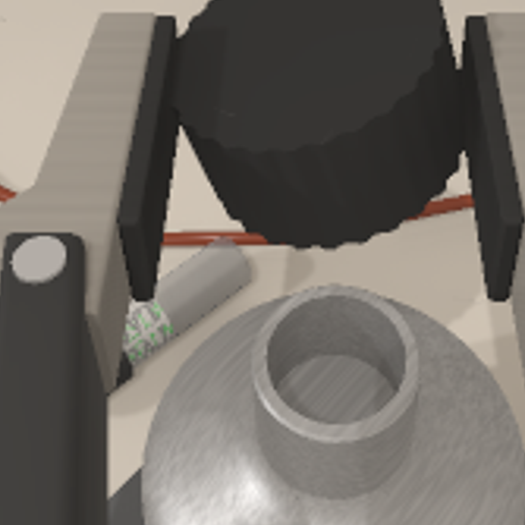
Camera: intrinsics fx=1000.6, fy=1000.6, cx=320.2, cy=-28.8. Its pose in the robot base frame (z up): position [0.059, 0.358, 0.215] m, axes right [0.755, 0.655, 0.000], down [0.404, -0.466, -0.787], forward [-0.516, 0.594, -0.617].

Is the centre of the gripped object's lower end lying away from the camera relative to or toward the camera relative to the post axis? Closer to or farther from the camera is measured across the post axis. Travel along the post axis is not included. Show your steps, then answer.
Bottom at (338, 138), post at (336, 356)
Gap along the axis ≈ 53.0 mm
Pushed straight on, it lands at (334, 370)
Its miss has a component of 14.4 px toward the camera
Scale that way ≈ 5.9 px/mm
Offset = 14.4 / 5.9 = 2.4 mm
Answer: toward

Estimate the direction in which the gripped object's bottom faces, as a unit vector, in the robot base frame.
[0.20, 0.17, -0.97]

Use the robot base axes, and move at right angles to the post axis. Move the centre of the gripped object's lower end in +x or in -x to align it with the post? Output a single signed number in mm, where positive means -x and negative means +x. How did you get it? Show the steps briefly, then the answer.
Move right ≈ 0.2 mm, along [0.77, 0.63, 0.00]
Move away from the camera ≈ 2.4 mm, along [-0.63, 0.77, 0.00]
x: 0.2 × 0.77 + 2.4 × -0.63 = -1.4 mm
Answer: 1.4

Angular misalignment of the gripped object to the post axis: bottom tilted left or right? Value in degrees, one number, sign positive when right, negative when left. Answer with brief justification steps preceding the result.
Bottom at (338, 138)
10 mm back along its center line: (317, 81)
If it were straight, that would be at (339, 79)
The difference has a component of 22.0 px left
At about 8.54 px/mm, that's 22.0 / 8.54 = 2.6 mm
Its back end leans asin(2.6 / 10) = 15° that way, so its bottom points right
Answer: 15

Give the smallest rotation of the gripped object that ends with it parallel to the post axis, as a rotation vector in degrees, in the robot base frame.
[-10, 11, 0]

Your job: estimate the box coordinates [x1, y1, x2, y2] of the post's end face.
[254, 286, 418, 436]

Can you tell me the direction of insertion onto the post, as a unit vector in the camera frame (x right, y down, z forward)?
[0.00, 0.79, 0.62]
